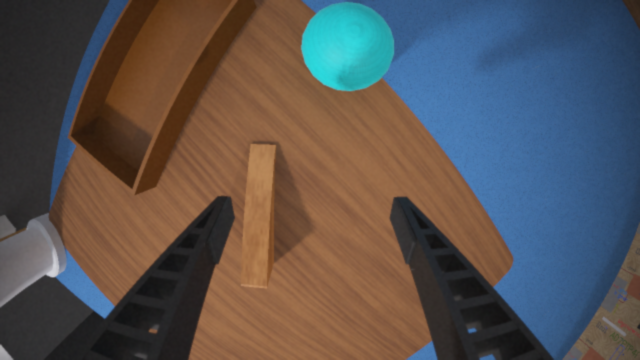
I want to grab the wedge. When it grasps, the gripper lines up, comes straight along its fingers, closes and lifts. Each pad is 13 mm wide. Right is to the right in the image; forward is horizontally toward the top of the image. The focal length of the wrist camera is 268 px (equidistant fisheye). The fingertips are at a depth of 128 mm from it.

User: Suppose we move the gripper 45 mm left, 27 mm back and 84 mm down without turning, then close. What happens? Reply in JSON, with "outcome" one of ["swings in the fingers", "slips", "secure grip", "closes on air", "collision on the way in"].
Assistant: {"outcome": "secure grip"}

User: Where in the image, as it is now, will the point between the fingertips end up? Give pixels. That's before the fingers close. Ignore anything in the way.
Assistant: (257, 210)

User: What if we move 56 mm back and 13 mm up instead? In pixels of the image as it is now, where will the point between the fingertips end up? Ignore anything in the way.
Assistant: (313, 319)

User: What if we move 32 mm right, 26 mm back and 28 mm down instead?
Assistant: (364, 236)
